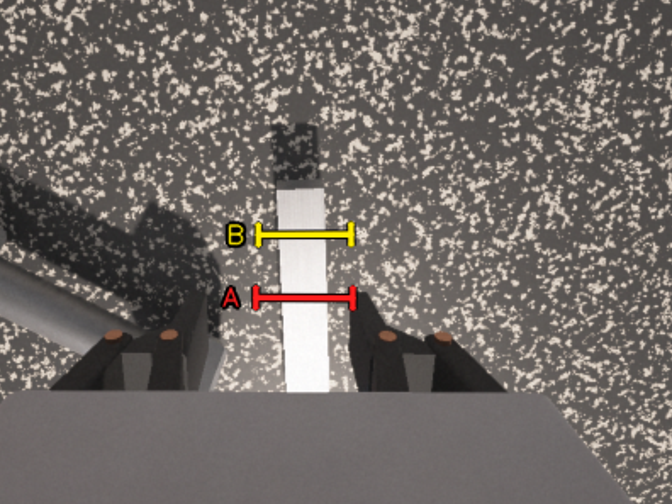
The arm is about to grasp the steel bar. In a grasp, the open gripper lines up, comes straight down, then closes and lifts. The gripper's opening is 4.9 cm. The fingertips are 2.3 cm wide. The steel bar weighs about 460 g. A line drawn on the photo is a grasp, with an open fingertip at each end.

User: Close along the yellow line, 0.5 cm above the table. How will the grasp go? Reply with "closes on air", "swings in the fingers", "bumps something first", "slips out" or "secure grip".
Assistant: secure grip
